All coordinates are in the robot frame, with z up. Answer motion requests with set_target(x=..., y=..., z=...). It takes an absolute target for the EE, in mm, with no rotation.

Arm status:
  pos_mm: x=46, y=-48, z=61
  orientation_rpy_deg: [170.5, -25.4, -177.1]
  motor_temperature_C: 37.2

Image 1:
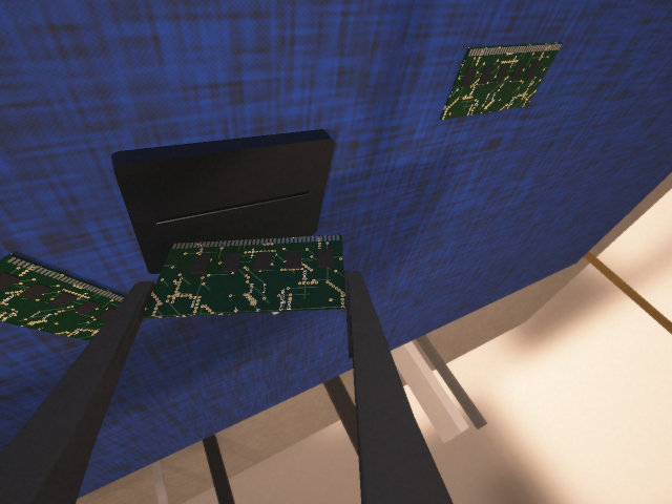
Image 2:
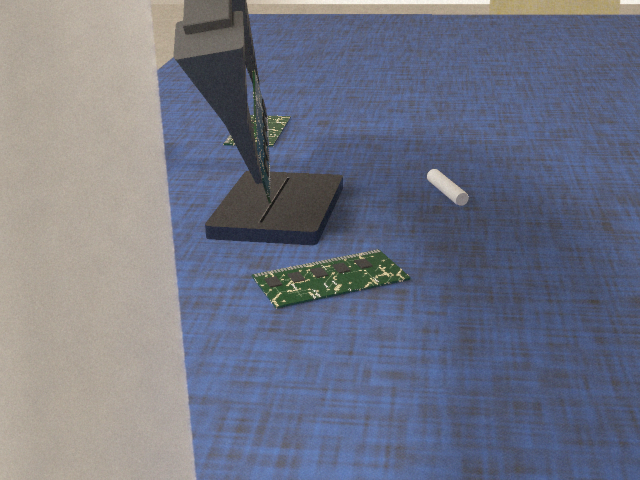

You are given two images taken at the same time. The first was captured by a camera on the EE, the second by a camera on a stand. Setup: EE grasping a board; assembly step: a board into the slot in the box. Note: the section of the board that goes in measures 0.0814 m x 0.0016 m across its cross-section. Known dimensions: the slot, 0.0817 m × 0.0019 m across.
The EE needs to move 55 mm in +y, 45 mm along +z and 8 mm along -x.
set_target(x=38, y=7, z=106)

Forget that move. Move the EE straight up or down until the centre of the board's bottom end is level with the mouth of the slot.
set_target(x=46, y=-48, z=32)

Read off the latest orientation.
[170.5, -25.4, -177.1]
